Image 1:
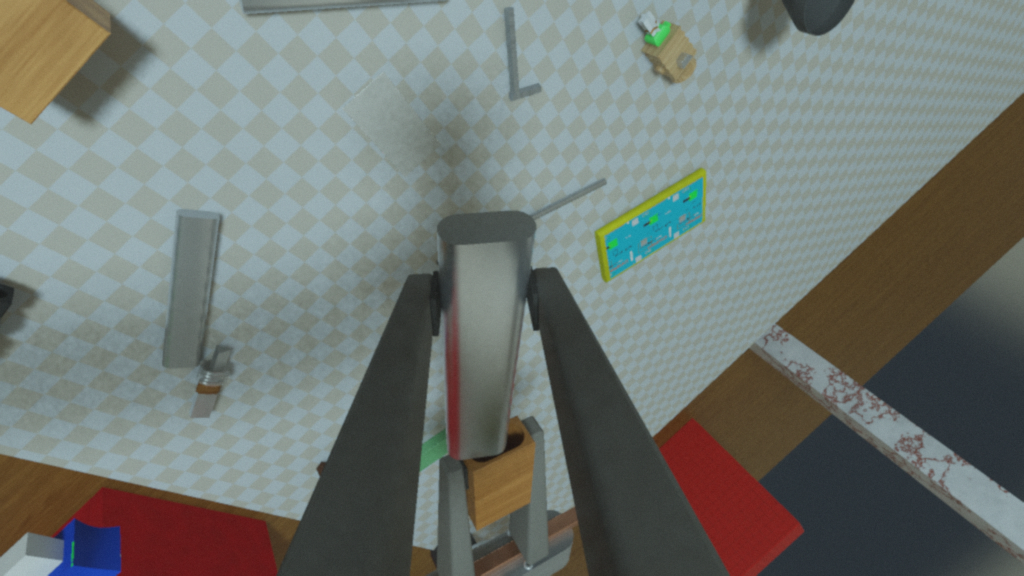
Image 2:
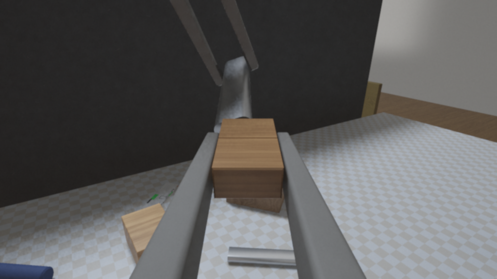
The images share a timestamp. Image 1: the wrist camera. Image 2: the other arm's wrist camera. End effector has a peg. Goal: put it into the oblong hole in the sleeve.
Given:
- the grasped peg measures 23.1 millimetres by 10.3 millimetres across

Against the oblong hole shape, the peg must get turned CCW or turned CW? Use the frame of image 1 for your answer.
CCW
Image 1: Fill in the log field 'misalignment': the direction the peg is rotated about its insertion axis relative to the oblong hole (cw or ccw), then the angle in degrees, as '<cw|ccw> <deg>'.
cw 19
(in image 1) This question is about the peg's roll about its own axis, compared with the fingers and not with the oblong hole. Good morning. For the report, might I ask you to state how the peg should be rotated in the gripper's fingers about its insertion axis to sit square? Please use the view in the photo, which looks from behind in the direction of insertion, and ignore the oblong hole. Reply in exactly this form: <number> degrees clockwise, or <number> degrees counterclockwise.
6 degrees clockwise
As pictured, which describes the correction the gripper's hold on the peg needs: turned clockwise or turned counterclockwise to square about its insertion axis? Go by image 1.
It needs to be turned clockwise.
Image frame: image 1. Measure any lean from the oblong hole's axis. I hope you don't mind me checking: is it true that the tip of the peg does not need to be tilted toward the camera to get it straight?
No
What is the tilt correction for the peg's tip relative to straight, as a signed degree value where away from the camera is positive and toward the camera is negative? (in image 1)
-7°
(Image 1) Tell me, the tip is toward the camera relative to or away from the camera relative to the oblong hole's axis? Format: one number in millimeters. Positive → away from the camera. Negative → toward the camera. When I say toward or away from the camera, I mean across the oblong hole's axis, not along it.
-4
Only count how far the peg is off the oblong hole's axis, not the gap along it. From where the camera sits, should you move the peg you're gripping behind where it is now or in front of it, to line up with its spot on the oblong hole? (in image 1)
Behind
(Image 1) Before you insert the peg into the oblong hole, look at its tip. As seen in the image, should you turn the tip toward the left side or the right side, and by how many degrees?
The right side, 2 degrees
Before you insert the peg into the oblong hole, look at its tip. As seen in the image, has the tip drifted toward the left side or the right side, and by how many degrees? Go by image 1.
The left side, 2 degrees
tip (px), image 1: (476, 444)
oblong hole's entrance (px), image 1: (496, 442)
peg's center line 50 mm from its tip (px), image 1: (480, 377)
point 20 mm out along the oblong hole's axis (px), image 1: (496, 413)
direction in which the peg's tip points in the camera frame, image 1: [-0.07, 0.65, 0.76]
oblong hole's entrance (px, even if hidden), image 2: (247, 130)
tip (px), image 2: (233, 127)
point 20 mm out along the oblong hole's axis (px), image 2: (247, 117)
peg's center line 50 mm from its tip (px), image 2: (235, 92)
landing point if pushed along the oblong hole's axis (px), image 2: (232, 130)
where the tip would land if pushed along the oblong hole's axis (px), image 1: (477, 451)
